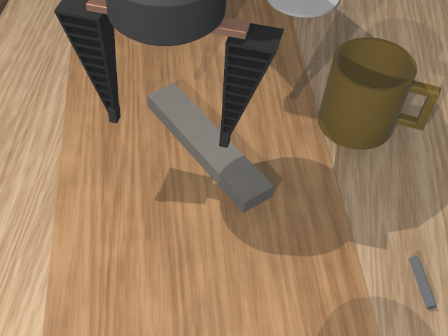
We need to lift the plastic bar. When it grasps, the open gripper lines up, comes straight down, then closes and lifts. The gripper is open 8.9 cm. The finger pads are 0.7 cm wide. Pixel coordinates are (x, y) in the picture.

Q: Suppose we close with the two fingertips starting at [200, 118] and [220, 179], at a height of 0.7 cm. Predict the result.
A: A finger hits the plastic bar on the way in.
